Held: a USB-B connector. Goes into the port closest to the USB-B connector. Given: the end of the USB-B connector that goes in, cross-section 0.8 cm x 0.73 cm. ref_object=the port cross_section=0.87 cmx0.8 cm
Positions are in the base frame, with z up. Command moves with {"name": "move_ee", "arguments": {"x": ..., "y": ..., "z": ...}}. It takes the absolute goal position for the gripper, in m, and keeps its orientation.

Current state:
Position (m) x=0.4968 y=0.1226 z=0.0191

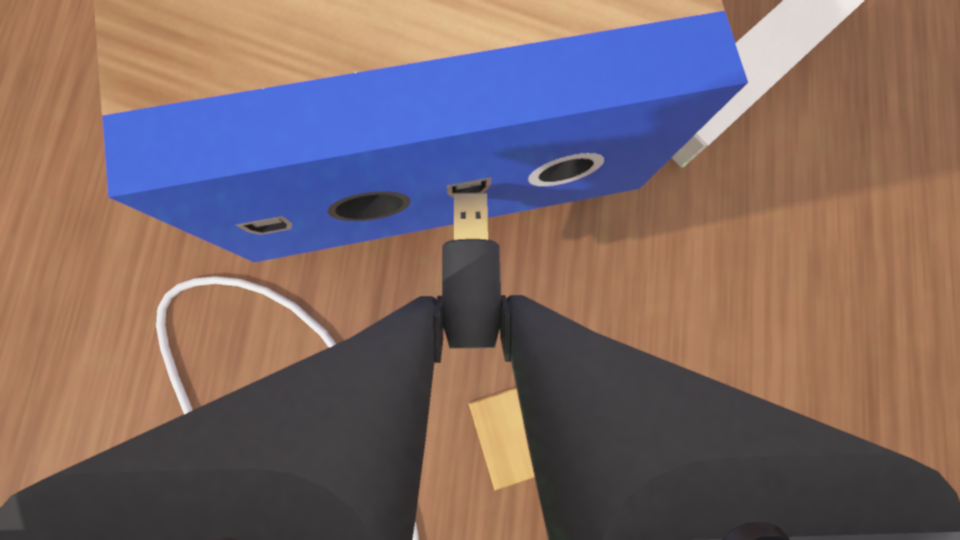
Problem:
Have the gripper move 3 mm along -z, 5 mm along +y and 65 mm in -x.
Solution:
{"name": "move_ee", "arguments": {"x": 0.4318, "y": 0.1276, "z": 0.0161}}
